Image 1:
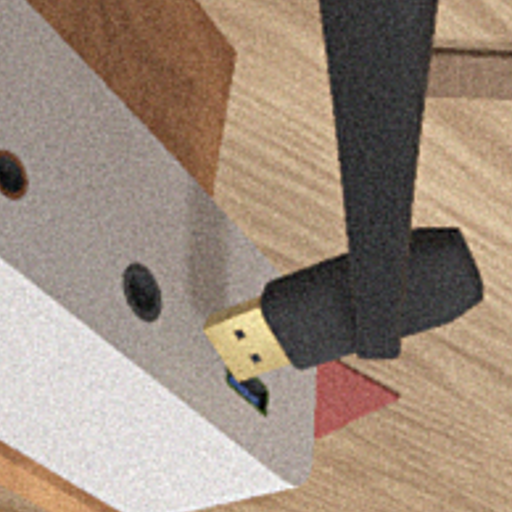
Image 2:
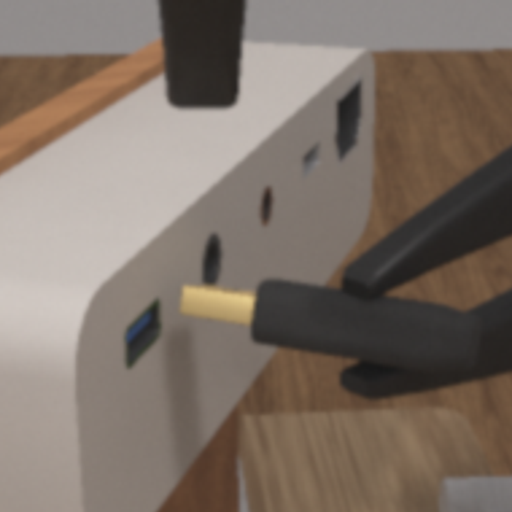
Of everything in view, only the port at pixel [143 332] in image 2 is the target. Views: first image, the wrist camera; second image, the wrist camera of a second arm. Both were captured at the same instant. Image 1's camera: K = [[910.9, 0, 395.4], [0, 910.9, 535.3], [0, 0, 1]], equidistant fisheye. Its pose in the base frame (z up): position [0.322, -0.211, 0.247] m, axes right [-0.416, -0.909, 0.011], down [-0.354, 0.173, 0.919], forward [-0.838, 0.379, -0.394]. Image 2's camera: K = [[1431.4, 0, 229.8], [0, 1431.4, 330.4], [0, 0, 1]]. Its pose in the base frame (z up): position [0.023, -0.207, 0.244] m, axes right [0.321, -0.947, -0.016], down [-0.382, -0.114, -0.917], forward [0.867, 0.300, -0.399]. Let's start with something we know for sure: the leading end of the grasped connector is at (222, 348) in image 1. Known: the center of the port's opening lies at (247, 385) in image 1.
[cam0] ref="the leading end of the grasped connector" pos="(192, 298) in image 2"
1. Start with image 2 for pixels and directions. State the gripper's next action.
Tilt the grasped connector's back end 2 degrees toward the top of the picture, pivoting on its tip. Roll it 21 degrees counterclockwise, as seen from its back end. Move the grasped connector 6 mm toward the bottom of the picture and 11 mm to the near side. Then guide it straight in.

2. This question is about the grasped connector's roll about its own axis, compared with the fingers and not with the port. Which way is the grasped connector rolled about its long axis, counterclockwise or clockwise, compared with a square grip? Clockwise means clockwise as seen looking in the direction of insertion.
Clockwise

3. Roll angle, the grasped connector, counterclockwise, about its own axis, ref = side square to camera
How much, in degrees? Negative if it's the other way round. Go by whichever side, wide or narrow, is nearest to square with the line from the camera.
4

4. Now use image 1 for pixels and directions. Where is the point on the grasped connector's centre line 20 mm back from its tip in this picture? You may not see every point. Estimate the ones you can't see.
(325, 311)

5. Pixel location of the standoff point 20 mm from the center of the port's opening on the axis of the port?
(345, 357)

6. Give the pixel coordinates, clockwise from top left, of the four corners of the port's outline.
(229, 356), (266, 390), (265, 413), (227, 380)

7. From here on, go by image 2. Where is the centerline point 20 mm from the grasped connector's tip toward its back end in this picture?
(314, 318)

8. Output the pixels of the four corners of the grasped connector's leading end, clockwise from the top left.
(182, 285), (206, 284), (202, 311), (178, 314)

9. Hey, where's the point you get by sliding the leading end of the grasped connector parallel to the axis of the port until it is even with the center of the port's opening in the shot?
(173, 296)

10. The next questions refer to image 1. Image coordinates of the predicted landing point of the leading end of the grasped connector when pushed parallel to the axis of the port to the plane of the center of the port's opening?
(207, 354)

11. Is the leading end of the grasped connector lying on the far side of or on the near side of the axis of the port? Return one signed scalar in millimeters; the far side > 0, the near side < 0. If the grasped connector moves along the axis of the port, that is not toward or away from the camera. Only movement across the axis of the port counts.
-11

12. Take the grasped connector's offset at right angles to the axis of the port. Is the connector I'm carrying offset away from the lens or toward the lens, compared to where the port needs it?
It's offset toward the lens.
